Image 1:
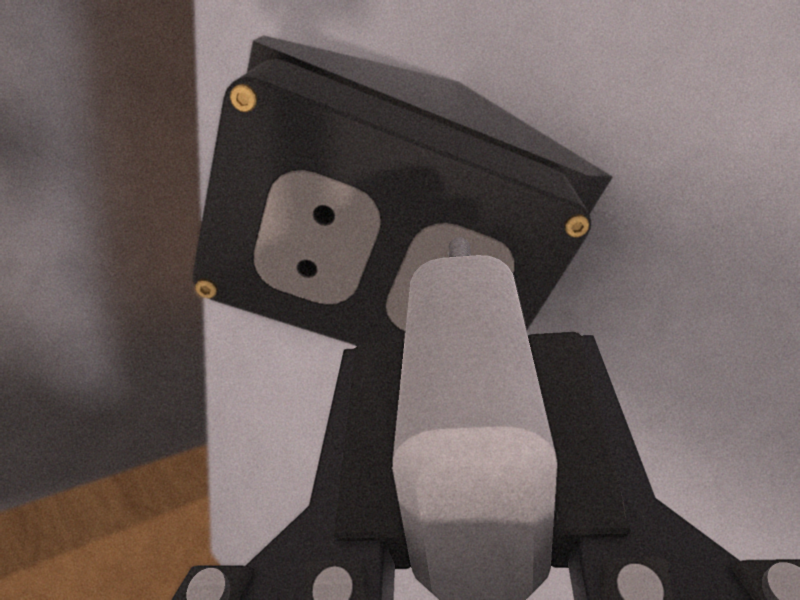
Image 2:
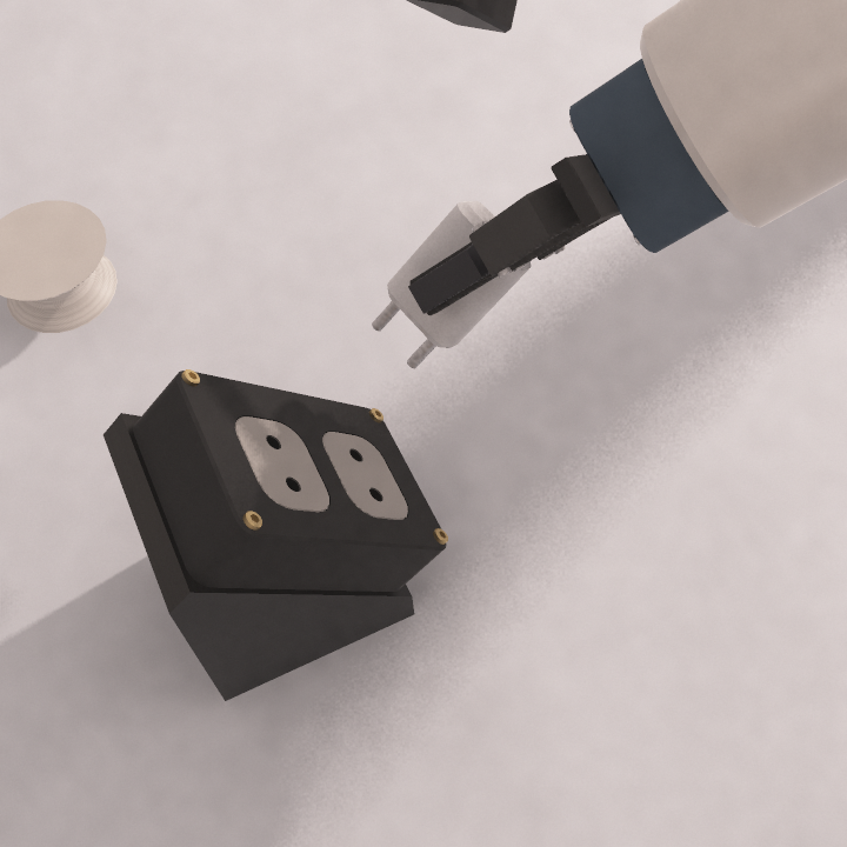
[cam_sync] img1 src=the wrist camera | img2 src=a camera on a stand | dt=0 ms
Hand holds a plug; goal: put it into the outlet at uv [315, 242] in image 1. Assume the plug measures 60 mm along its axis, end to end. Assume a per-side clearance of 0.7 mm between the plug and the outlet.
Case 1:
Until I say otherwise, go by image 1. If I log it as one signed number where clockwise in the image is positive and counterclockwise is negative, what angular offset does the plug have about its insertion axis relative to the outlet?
-27°

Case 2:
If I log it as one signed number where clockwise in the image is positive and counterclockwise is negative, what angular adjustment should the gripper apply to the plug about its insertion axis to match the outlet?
27°

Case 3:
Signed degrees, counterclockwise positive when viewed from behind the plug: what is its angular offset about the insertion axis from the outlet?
+27

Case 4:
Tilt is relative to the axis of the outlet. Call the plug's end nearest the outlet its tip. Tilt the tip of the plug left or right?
Left

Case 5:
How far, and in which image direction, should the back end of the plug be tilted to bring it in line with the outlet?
2° to the right

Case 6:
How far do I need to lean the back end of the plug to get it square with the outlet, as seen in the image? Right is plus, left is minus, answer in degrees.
2°

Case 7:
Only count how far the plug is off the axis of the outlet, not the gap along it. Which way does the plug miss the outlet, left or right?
right

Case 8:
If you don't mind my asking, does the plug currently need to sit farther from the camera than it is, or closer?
farther

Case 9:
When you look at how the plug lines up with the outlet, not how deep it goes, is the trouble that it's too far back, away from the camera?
No

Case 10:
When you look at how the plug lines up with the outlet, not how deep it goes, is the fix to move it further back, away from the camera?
Yes
